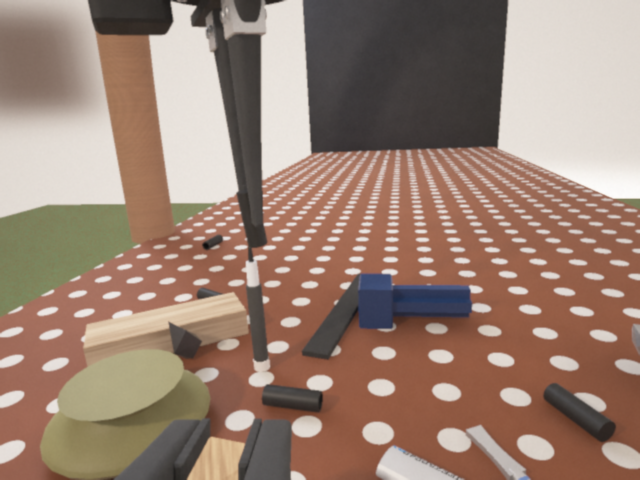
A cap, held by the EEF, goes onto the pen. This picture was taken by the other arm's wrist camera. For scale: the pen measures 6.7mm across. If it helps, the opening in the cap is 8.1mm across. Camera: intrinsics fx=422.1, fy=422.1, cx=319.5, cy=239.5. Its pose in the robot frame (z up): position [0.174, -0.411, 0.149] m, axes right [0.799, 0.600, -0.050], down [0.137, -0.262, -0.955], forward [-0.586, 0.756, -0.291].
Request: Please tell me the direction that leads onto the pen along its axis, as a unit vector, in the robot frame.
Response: [0.00, 0.00, -1.00]

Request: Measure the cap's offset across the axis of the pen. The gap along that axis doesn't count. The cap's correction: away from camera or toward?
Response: Away from the camera.

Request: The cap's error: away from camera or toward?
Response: Toward the camera.

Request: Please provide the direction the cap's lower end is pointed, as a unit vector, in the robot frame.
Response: [0.05, 0.10, -0.99]

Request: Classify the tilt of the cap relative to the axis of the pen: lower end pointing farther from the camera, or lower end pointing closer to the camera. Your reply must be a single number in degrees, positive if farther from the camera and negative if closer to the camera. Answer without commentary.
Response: 2

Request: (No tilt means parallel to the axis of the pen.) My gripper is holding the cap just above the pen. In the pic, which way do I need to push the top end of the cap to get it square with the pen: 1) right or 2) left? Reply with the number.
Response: 1

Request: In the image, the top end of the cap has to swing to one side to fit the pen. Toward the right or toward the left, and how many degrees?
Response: Toward the right, 6°

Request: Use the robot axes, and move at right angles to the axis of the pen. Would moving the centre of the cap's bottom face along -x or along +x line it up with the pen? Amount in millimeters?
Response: -x, 6.9 mm

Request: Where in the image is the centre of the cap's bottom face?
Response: (258, 244)

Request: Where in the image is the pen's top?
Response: (249, 246)

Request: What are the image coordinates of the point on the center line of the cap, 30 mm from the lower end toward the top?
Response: (246, 191)

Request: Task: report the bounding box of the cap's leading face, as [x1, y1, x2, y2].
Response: [248, 240, 267, 248]

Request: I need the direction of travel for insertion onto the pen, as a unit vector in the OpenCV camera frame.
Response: [0.05, 0.96, 0.29]

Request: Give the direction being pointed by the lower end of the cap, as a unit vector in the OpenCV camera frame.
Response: [0.15, 0.93, 0.34]

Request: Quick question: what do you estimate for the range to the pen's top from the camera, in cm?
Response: 24.0 cm

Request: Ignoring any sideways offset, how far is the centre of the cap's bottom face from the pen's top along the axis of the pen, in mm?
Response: 2.1 mm

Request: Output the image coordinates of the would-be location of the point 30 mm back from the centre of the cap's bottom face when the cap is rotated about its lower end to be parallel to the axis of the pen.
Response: (252, 190)
